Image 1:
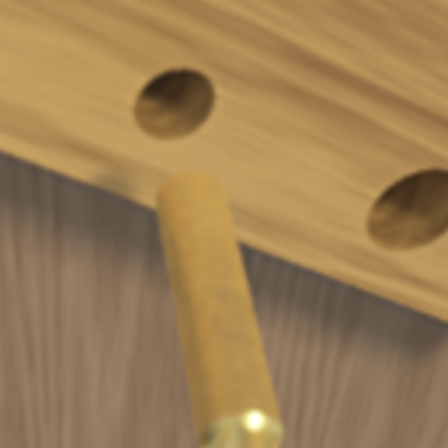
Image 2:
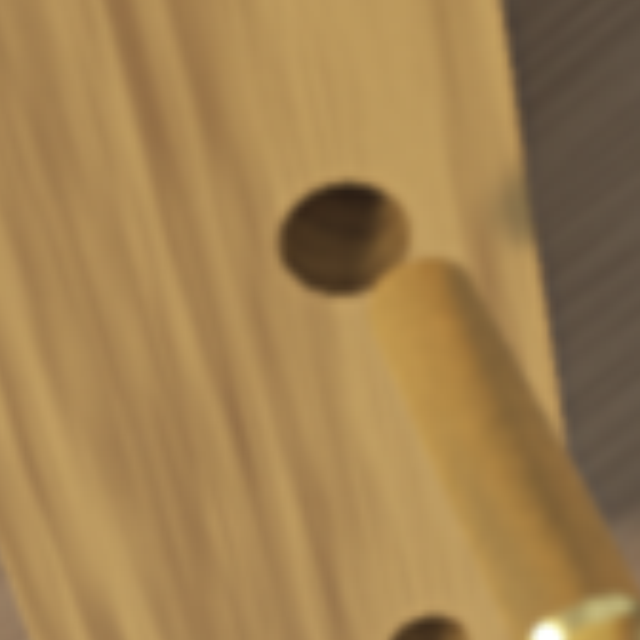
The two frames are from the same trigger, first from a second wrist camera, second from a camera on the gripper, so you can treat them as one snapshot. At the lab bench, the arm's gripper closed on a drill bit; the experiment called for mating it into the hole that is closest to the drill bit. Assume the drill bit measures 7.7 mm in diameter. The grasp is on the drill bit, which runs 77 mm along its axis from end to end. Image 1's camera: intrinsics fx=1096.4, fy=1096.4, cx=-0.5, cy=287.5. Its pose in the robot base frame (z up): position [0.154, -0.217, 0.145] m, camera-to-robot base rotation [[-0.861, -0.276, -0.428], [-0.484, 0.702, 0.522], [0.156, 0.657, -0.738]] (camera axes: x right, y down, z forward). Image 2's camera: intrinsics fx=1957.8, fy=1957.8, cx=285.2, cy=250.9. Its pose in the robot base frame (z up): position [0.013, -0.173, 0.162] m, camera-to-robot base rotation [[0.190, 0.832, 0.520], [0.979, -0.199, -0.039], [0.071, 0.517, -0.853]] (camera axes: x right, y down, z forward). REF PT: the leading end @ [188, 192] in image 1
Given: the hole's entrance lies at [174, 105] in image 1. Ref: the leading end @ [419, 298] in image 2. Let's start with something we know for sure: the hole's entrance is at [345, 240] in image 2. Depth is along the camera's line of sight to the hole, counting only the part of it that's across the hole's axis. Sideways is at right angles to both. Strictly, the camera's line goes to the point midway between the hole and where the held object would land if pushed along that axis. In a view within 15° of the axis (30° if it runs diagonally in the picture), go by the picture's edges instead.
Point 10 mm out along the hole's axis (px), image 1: [199, 153]
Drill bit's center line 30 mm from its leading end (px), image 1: [234, 406]
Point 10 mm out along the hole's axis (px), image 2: [359, 314]
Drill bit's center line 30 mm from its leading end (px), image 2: [569, 603]
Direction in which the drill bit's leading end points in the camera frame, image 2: [-0.22, -0.54, 0.81]
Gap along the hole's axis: 11 mm
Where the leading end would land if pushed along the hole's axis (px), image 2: [399, 215]
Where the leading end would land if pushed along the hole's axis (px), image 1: [162, 136]
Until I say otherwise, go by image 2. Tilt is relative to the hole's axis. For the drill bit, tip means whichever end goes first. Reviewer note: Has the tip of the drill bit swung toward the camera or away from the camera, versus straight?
The tip has swung 4° toward the camera.
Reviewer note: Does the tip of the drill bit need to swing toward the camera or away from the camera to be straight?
The tip needs to swing 4° away from the camera.
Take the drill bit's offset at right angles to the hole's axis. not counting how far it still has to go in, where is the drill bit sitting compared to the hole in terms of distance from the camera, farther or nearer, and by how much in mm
nearer, 1 mm
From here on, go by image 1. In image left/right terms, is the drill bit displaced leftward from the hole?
Yes
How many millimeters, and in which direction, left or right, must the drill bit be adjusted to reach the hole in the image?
3 mm, right
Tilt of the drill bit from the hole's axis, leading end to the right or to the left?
Right
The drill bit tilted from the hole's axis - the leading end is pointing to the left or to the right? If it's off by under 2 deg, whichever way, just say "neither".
Right
